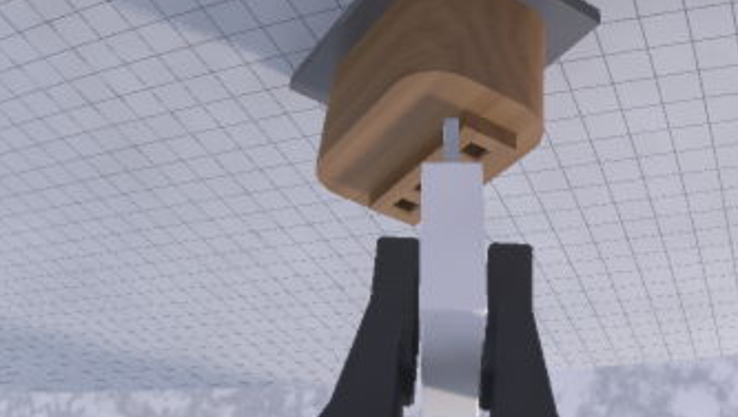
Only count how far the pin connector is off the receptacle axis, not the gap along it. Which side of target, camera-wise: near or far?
Near.
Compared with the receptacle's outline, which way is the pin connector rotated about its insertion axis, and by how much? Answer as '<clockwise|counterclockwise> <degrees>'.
counterclockwise 33
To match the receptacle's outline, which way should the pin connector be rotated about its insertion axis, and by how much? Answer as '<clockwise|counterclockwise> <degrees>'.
clockwise 33
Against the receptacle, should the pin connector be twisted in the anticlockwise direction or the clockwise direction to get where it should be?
clockwise
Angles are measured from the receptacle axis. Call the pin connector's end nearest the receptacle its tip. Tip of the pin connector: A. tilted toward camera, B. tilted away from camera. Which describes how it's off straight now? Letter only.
B
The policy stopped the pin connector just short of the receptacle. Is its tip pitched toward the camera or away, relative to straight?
Its tip is pitched away from the camera.
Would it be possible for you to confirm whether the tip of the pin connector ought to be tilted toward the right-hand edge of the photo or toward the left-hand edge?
It ought to be tilted toward the right-hand edge.
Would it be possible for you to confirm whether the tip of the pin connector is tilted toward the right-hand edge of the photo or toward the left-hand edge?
It is tilted toward the left-hand edge.
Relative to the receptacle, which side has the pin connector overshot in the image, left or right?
Right
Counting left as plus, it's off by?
-2.2 mm
